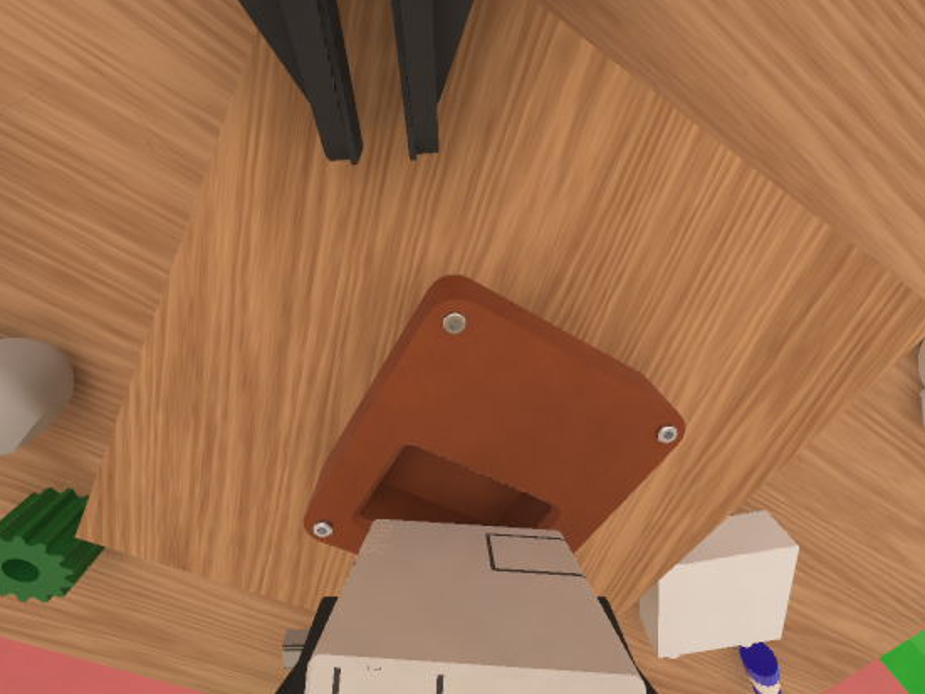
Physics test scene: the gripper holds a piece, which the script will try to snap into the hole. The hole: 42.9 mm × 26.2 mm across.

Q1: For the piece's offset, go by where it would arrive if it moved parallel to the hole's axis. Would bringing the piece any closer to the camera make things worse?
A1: No

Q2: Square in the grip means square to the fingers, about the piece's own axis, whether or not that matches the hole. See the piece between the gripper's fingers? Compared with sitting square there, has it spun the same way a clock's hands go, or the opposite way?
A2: It has spun the same way as a clock's hands, by 3°.

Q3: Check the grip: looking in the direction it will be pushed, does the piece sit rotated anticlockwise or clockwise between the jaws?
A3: It sits rotated clockwise between the jaws.

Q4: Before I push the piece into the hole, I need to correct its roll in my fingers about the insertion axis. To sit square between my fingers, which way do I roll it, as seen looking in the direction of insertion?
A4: Counterclockwise

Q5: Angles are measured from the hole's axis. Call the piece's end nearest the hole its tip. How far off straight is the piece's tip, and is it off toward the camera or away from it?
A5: 28°, away from the camera

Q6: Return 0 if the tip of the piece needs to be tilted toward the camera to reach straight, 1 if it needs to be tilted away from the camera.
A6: 0

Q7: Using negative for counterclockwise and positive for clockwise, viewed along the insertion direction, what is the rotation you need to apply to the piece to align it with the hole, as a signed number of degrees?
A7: +26°

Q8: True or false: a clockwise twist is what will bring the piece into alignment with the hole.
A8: True

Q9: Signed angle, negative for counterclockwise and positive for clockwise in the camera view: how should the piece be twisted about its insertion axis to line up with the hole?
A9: 26°
